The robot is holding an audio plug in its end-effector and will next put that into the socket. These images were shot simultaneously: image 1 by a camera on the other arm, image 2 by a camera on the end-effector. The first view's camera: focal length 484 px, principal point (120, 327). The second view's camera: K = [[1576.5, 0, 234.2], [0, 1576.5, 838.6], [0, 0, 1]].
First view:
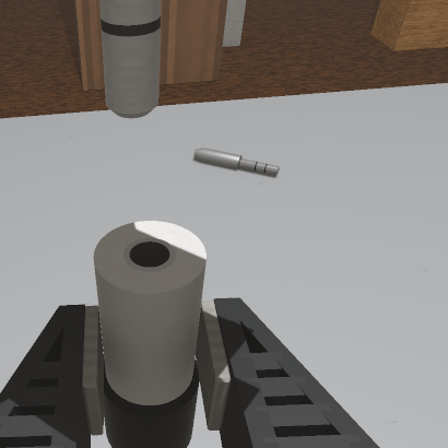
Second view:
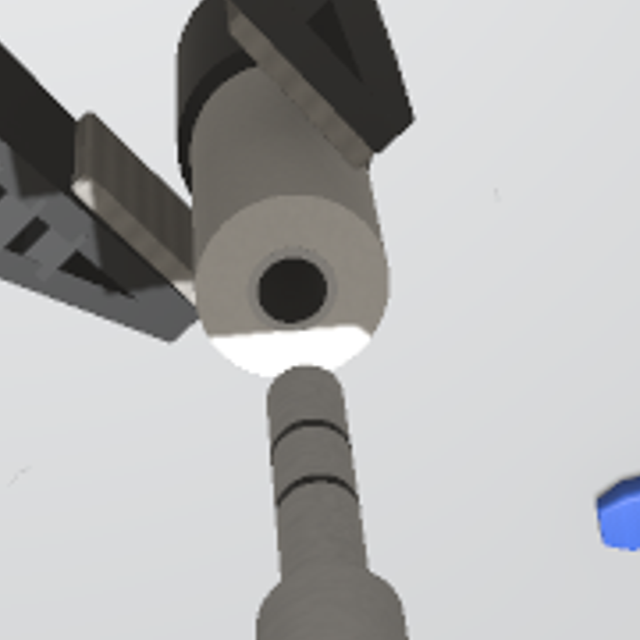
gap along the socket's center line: 25.3 mm
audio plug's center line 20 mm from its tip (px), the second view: (320, 538)
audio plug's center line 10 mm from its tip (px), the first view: (130, 15)
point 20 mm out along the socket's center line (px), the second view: (305, 402)
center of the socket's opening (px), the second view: (292, 290)
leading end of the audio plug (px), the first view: (132, 110)
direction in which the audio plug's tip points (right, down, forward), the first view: [0.04, 0.67, 0.74]

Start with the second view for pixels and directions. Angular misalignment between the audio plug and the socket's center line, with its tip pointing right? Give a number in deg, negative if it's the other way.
0
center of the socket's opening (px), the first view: (149, 254)
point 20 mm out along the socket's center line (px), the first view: (150, 137)
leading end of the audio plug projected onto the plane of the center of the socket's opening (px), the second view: (287, 250)
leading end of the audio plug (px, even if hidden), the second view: (304, 393)
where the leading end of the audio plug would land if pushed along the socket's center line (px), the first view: (135, 268)

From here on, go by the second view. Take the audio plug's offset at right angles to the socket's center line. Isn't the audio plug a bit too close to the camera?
Yes

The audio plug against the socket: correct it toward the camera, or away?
away

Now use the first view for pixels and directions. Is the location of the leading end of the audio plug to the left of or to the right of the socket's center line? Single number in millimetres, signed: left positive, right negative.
2.2

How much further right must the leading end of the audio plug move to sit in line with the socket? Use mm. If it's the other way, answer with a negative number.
2.2
